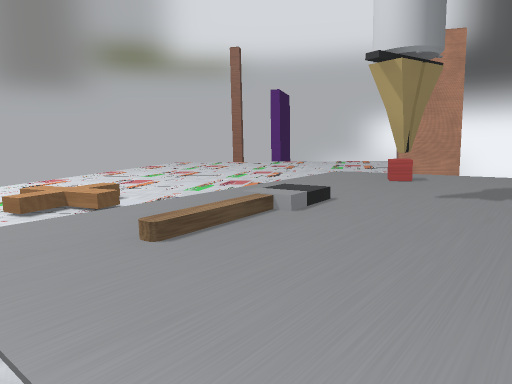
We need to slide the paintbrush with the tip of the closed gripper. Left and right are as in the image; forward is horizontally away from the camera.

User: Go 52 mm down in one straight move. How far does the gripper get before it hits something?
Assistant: About 43 mm
